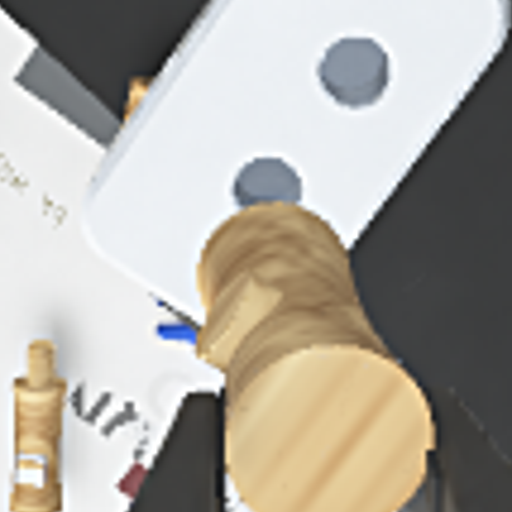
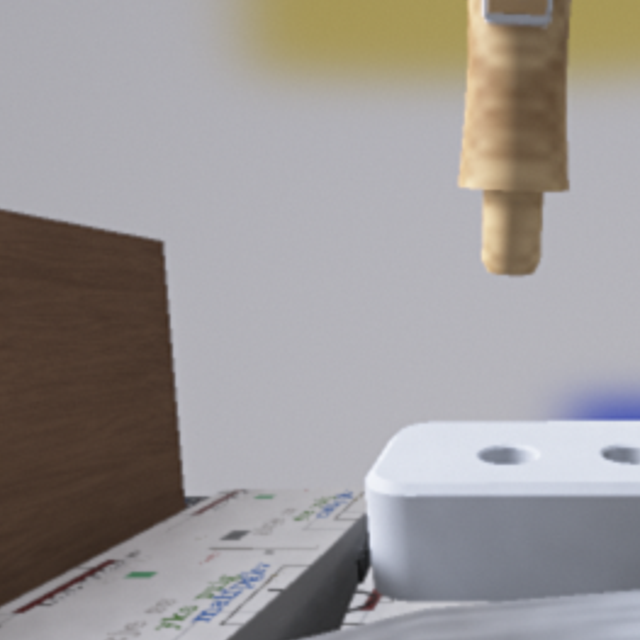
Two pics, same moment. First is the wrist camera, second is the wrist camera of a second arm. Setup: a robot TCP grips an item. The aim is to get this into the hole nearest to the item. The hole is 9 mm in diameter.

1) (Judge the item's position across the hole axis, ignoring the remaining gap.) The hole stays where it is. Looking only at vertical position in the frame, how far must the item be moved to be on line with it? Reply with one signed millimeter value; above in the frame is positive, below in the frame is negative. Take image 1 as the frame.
-1.8 mm
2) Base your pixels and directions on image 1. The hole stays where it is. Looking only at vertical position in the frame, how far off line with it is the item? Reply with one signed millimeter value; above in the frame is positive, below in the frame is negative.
+1.8 mm
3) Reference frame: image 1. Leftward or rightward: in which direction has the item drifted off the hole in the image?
Leftward
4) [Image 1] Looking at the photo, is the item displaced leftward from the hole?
Yes
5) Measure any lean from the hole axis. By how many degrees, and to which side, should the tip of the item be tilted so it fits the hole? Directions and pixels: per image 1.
6° to the right
